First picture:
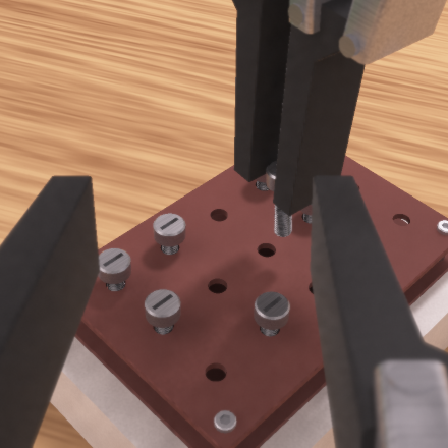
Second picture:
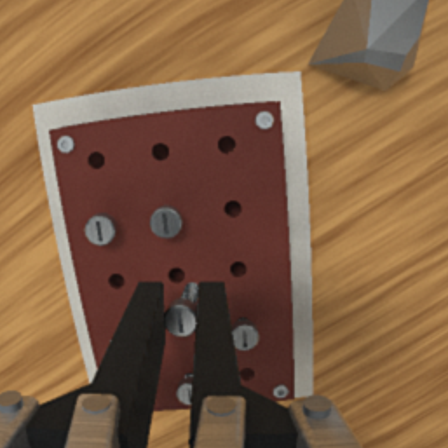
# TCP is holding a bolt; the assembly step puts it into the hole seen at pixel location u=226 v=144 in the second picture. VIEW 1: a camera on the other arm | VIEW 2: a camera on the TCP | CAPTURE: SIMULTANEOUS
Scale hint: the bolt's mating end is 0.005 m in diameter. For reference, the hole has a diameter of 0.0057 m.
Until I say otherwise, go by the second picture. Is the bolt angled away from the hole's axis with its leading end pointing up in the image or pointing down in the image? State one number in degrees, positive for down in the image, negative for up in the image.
0
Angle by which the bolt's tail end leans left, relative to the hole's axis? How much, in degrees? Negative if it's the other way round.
6
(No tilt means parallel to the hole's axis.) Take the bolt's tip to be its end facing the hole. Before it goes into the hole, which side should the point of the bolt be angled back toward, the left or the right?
It should be angled back toward the left.
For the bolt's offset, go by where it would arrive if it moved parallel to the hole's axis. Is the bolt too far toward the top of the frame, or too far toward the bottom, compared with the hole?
Too far toward the bottom
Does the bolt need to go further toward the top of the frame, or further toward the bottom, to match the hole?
Further toward the top
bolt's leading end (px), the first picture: (282, 232)
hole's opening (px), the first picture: (401, 219)
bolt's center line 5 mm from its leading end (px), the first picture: (283, 218)
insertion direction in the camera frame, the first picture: [-0.05, 0.74, 0.68]
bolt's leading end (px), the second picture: (192, 289)
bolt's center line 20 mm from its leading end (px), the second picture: (181, 317)
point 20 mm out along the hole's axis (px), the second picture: (228, 152)
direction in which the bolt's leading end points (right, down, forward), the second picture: [0.11, -0.38, 0.92]
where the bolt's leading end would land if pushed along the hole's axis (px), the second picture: (193, 274)
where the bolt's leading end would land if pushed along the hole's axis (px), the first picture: (279, 261)
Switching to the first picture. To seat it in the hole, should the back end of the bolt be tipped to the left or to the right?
right
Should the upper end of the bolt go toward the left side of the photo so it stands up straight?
No
